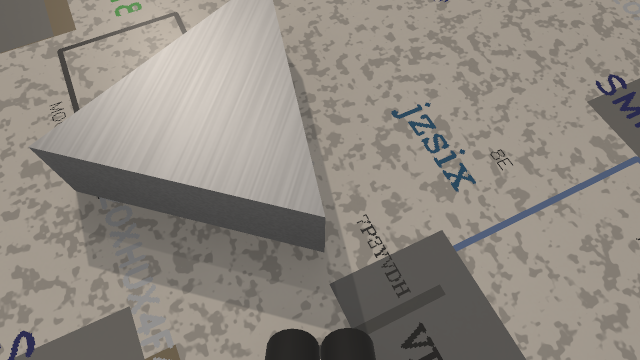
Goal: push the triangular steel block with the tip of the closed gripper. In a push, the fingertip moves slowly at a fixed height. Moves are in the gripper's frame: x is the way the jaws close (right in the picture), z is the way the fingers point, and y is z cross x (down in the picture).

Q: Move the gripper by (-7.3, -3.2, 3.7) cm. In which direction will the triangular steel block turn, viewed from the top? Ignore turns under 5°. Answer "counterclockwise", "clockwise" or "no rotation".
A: clockwise

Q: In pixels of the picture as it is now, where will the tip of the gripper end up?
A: (33, 149)

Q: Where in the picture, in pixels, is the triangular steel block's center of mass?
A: (218, 125)

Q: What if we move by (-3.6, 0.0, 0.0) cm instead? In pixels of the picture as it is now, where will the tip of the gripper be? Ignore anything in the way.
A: (146, 350)
